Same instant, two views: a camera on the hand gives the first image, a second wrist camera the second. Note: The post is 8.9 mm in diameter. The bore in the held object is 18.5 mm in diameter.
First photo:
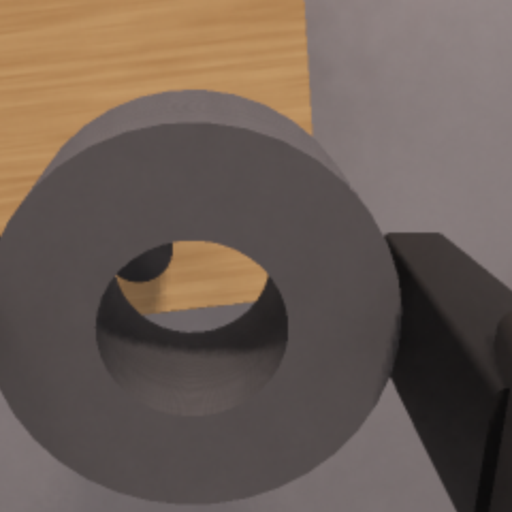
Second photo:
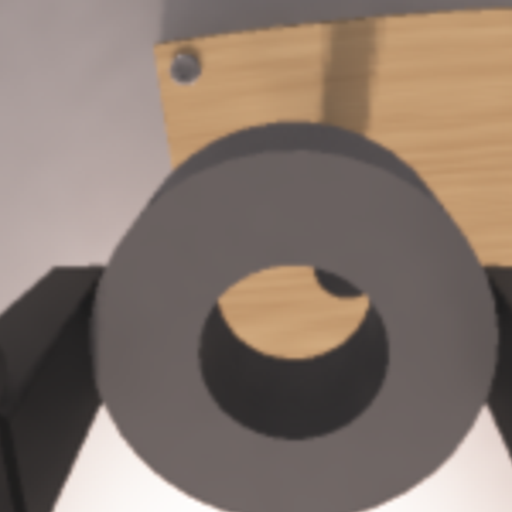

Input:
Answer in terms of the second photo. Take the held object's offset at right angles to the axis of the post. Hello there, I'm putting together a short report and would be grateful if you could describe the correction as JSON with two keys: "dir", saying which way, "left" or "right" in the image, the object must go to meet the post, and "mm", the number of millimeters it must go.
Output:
{"dir": "right", "mm": 6.7}
